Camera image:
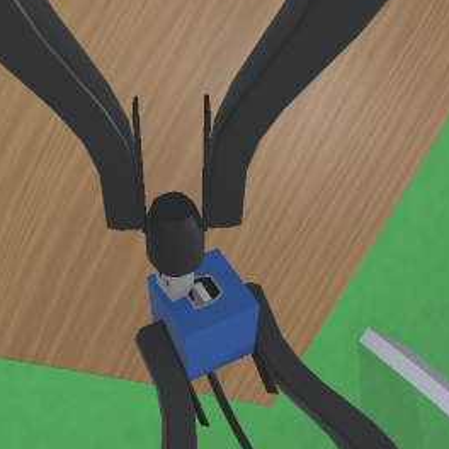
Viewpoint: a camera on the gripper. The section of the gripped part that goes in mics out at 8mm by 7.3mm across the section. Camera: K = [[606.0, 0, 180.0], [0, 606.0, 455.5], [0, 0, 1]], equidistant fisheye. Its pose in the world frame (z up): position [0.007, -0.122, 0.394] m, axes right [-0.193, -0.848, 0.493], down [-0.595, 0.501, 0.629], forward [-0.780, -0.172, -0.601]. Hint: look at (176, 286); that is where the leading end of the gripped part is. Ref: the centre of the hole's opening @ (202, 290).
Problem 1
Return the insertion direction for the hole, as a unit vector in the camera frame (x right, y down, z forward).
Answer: [0.03, 0.38, 0.93]

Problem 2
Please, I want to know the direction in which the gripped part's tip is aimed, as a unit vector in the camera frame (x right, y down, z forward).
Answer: [0.01, 0.40, 0.92]

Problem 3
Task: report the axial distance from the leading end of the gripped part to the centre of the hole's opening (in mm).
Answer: 0.3

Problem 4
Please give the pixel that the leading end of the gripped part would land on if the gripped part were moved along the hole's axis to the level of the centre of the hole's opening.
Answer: (176, 287)

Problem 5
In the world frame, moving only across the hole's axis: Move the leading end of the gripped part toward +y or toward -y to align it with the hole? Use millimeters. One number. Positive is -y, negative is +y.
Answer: 5.4

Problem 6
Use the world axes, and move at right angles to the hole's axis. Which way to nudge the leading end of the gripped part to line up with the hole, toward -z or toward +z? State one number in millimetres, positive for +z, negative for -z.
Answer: 4.3

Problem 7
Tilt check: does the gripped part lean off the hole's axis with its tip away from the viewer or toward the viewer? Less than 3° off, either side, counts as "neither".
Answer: neither

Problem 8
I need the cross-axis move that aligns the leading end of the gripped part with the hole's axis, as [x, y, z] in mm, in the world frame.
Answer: [-1.4, -5.4, 4.3]

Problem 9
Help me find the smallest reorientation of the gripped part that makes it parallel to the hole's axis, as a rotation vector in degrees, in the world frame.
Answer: [-1, -1, 2]
